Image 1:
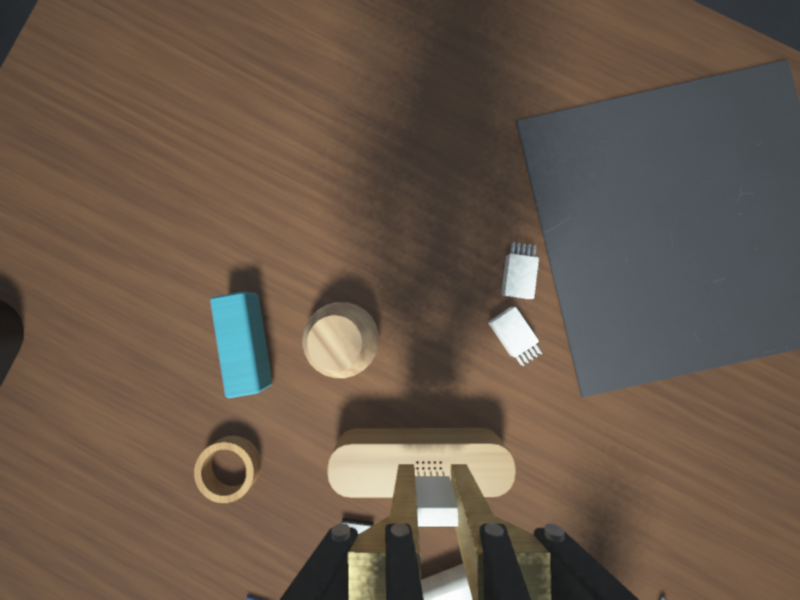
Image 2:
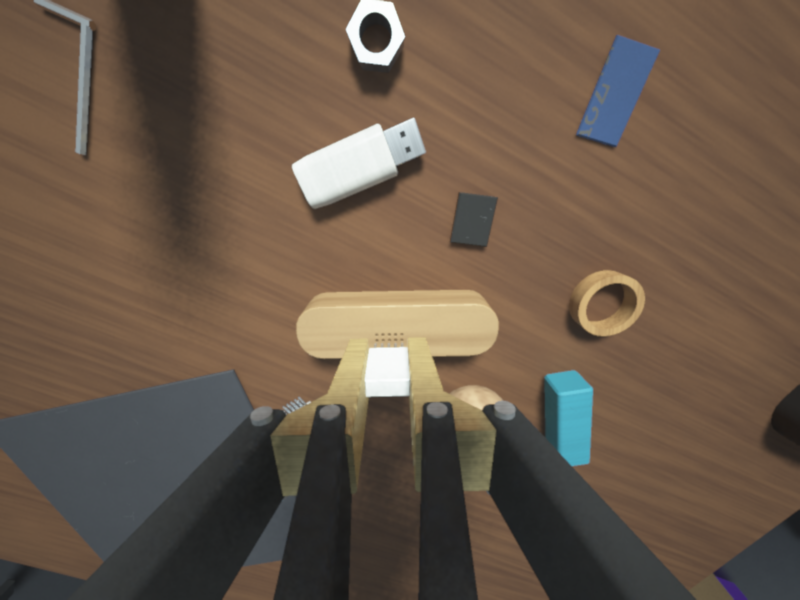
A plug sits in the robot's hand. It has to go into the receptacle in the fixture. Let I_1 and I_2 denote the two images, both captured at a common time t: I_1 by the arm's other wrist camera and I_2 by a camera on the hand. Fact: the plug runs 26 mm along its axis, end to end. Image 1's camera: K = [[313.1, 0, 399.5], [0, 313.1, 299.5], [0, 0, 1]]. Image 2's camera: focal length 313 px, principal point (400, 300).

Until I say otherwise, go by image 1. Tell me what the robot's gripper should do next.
It's lined up and straight, so push it straight in.
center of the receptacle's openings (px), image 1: (429, 465)
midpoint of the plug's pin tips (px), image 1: (430, 475)
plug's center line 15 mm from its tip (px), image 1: (434, 497)
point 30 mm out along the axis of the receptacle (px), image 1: (436, 509)
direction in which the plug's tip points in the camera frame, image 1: [0.01, 0.03, 1.00]
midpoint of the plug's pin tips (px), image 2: (388, 346)
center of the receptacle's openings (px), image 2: (389, 337)
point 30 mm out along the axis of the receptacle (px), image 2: (387, 381)
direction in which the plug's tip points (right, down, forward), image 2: [-0.02, -0.36, 0.93]
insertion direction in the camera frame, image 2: [-0.01, -0.36, 0.93]
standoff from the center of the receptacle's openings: 7.9 mm
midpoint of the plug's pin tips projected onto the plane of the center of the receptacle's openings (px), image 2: (389, 337)
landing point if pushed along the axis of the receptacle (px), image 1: (429, 465)

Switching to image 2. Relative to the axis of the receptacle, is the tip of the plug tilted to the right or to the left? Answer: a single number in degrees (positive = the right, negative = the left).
0
